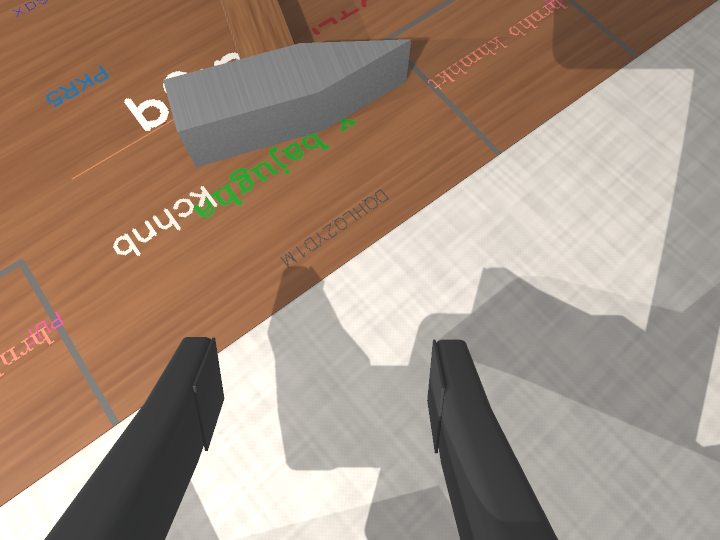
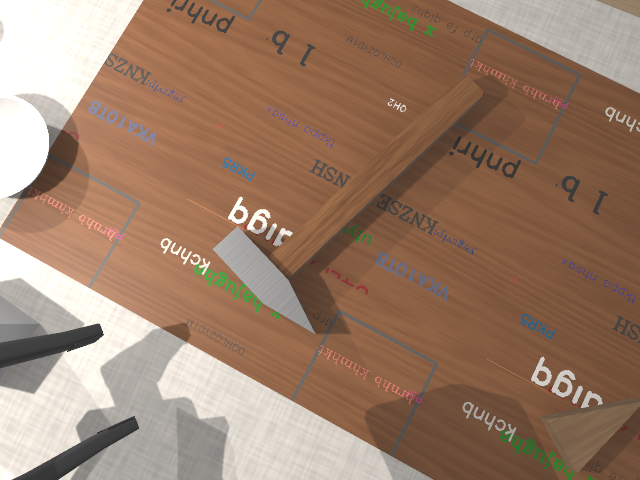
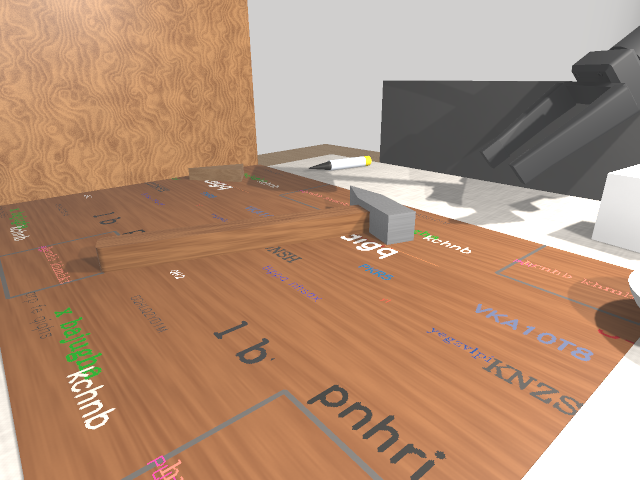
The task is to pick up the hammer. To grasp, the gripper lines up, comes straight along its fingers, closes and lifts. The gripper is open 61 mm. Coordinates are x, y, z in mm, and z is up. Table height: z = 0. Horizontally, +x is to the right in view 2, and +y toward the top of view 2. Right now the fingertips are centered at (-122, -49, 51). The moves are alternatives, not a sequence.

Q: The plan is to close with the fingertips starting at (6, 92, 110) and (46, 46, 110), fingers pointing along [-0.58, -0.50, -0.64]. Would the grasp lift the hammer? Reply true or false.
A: false

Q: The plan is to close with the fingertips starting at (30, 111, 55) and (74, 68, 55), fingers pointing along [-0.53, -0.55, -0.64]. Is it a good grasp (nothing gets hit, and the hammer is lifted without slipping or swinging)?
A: No

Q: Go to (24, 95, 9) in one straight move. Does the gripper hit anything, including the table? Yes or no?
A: Yes
